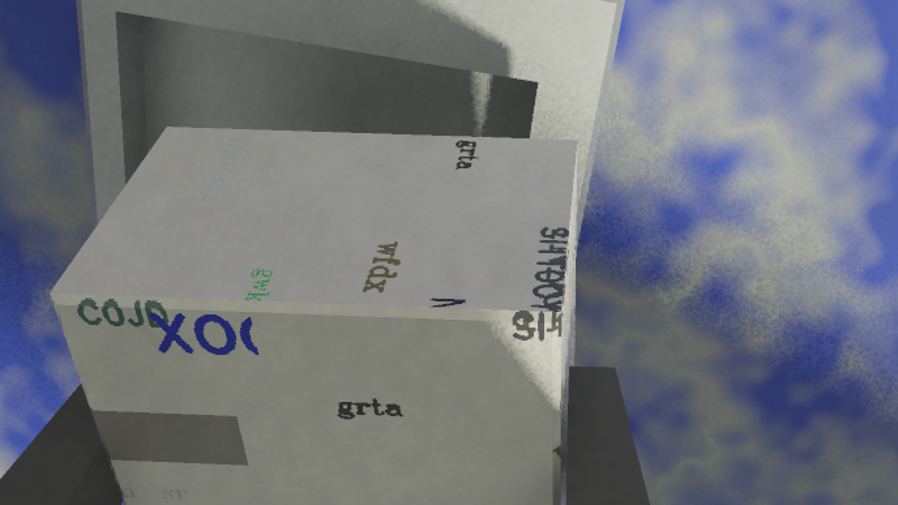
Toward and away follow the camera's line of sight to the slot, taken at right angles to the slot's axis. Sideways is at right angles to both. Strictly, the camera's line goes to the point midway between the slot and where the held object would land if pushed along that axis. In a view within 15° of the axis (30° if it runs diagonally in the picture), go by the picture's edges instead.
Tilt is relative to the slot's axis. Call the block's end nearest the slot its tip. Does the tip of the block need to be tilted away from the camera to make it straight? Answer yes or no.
yes
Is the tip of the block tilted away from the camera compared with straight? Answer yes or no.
no
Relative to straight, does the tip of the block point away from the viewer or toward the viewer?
toward
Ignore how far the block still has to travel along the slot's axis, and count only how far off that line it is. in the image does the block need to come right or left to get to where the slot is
left
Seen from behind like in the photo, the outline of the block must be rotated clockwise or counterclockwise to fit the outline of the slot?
clockwise
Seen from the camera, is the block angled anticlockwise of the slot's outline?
Yes
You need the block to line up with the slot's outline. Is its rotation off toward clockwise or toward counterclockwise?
It's off toward counterclockwise.
